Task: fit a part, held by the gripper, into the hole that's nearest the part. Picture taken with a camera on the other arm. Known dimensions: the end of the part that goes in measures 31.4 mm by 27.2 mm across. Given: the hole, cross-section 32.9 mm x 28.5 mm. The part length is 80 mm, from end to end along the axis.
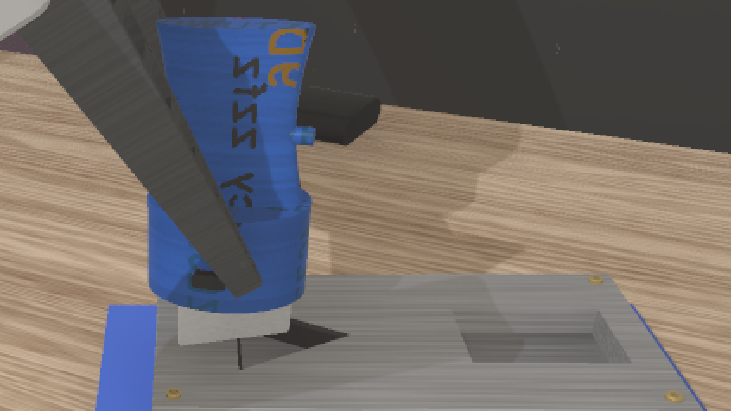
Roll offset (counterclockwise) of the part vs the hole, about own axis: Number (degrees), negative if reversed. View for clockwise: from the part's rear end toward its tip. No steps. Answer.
-14

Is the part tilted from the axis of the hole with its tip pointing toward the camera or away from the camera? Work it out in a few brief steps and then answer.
If it were straight, the part would be seen about 59° from end-on
It's seen about 63° from end-on
Its rear end leans 63 - 59 = 4° away from the camera, so its tip points toward the camera
So: toward
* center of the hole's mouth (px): [274, 334]
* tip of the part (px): [224, 325]
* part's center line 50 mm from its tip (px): [229, 148]
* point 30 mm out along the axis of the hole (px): [281, 236]
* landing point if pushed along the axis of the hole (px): [223, 336]
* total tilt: 3°
